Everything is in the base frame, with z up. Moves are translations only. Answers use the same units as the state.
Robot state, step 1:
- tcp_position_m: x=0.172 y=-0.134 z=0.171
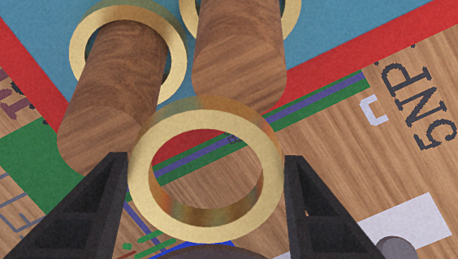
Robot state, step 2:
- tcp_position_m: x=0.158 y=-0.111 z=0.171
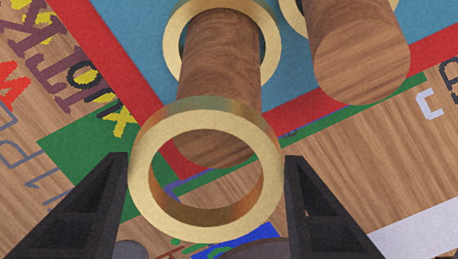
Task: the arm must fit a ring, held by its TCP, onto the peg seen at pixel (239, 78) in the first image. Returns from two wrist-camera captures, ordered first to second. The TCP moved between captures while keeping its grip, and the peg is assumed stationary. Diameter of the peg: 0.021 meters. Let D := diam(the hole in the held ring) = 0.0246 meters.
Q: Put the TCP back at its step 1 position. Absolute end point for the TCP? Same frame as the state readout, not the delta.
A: x=0.172 y=-0.134 z=0.171
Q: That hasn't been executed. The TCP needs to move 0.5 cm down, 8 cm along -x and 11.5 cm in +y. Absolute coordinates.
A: x=0.078 y=0.004 z=0.166
